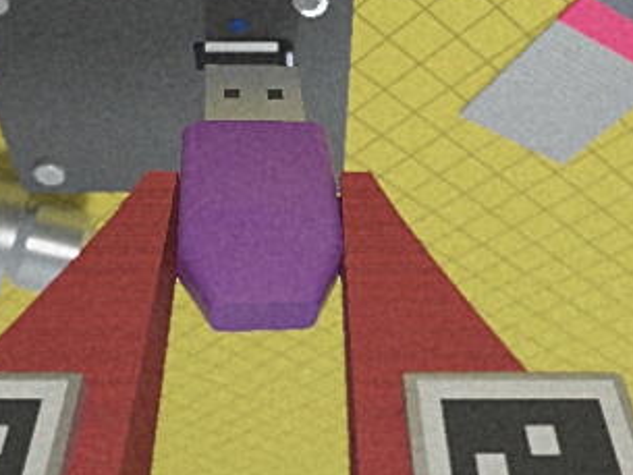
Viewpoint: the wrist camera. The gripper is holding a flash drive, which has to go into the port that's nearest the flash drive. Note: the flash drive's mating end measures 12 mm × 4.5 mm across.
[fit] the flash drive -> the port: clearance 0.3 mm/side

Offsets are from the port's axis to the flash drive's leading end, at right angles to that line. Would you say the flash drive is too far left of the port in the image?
No

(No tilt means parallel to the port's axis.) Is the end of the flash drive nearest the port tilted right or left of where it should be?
left

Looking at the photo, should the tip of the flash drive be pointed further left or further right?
It should be pointed further right.

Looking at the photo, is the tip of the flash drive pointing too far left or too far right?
It's pointing too far left.

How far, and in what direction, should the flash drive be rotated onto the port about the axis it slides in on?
6 degrees counterclockwise

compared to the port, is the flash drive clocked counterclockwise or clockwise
clockwise

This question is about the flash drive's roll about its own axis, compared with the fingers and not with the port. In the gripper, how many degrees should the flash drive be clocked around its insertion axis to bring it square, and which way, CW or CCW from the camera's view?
6° CCW

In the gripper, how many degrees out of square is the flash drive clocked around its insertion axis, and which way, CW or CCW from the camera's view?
6° CW

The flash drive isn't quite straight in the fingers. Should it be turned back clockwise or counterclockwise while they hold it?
It should be turned back counterclockwise, 6 degrees.
